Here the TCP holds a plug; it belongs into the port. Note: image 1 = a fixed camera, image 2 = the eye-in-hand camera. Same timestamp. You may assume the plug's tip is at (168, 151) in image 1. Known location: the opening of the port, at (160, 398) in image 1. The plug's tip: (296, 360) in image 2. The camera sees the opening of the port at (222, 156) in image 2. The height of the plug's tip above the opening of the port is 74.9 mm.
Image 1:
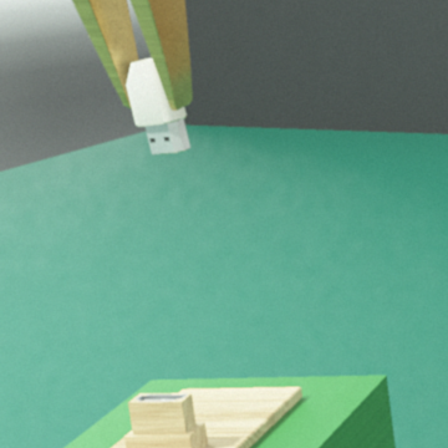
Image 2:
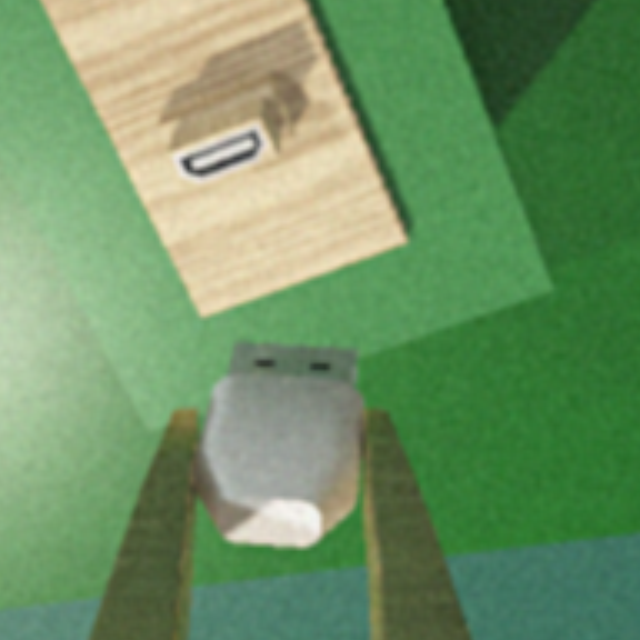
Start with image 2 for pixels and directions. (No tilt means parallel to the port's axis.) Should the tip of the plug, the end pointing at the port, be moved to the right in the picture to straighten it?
No
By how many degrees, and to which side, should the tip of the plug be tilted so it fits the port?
5° to the left
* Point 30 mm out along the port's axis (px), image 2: (210, 233)
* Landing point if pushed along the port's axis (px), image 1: (204, 396)
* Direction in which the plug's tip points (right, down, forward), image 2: [0.11, -0.42, 0.90]
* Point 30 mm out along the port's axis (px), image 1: (145, 302)
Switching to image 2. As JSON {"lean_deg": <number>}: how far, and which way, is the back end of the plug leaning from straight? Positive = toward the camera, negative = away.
{"lean_deg": -3}
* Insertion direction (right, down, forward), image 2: [0.02, -0.39, 0.92]
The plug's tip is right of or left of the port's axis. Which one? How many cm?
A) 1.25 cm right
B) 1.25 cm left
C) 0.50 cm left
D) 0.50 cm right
A
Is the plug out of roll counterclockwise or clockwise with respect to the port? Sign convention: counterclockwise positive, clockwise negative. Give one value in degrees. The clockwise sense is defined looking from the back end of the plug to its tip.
-23
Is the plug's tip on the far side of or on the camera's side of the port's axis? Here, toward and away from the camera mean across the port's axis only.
Camera's side
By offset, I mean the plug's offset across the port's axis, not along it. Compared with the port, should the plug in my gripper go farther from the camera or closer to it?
It should go farther from the camera.
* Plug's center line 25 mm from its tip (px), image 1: (148, 68)
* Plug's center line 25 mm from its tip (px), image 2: (270, 505)
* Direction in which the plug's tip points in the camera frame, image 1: [0.21, 0.96, 0.17]
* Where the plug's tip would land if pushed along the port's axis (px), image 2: (299, 124)
